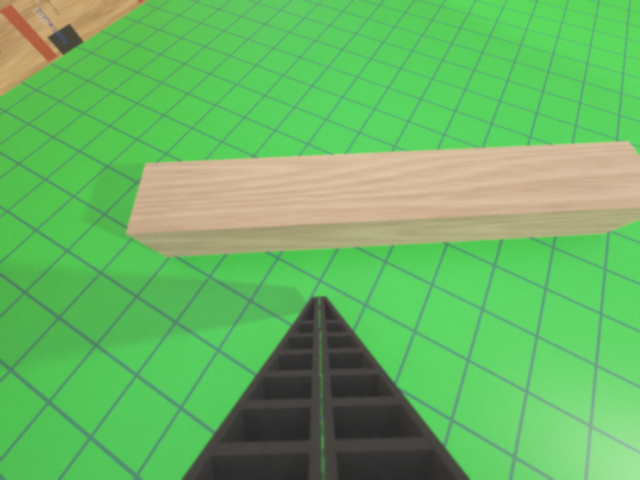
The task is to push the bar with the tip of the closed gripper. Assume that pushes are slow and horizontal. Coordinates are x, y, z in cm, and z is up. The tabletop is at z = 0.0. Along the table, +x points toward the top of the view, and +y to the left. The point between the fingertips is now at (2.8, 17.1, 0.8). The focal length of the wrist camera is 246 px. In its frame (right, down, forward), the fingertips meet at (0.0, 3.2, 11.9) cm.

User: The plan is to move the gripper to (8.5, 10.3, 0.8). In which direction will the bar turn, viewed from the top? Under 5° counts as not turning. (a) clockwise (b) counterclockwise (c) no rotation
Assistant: b
